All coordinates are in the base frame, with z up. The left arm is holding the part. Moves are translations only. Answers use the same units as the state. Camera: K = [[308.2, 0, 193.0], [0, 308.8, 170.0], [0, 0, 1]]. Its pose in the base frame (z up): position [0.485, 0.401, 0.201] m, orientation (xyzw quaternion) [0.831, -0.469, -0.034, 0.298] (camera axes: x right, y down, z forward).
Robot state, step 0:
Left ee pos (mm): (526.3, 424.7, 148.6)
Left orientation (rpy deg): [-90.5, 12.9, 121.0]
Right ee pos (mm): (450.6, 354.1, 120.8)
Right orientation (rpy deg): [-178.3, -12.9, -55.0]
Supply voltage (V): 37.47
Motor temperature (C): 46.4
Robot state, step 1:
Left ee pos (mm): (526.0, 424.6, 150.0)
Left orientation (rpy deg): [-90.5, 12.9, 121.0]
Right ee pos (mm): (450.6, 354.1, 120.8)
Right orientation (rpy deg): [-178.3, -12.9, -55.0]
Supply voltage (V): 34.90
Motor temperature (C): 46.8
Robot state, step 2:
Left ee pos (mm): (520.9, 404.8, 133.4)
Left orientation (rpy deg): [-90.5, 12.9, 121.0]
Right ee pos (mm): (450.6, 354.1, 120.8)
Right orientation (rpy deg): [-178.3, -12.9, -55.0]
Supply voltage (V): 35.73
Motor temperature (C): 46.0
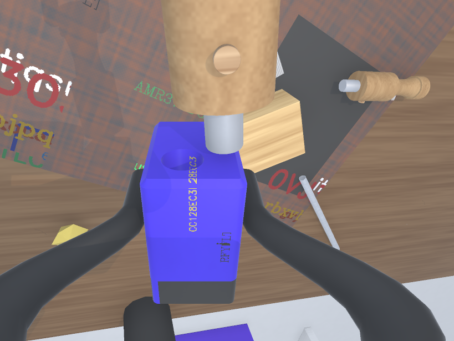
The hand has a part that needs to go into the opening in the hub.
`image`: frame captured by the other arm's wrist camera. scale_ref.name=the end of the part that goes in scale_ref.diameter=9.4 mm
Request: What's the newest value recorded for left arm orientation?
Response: [-90.5, 12.9, 121.0]
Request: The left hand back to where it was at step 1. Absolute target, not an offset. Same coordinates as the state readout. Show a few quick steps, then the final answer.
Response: Now at (520.9, 404.8, 133.4)
Move by (5.1, 19.8, 16.6)
x: 520.9 + 5.1 = 526.0
y: 404.8 + 19.8 = 424.6
z: 133.4 + 16.6 = 150.0
=> (526.0, 424.6, 150.0)
